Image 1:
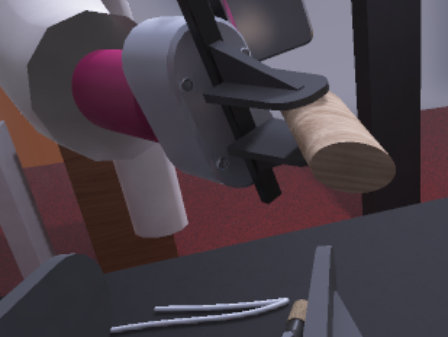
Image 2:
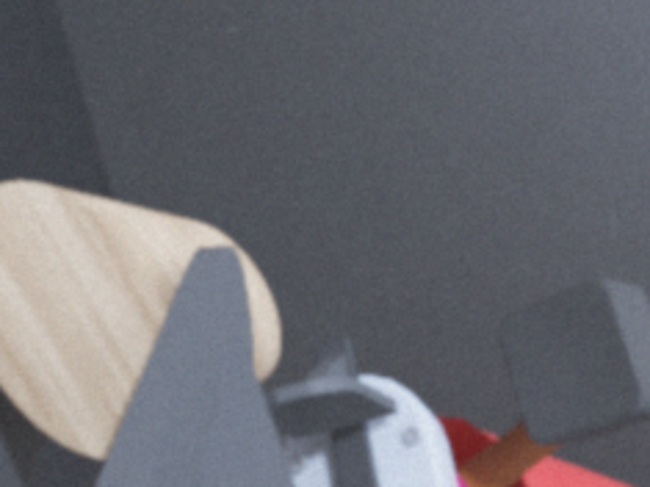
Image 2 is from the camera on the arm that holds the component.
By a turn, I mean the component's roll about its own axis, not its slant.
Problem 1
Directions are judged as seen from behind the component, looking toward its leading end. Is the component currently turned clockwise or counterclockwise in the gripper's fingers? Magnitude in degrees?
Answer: 30 deg counterclockwise
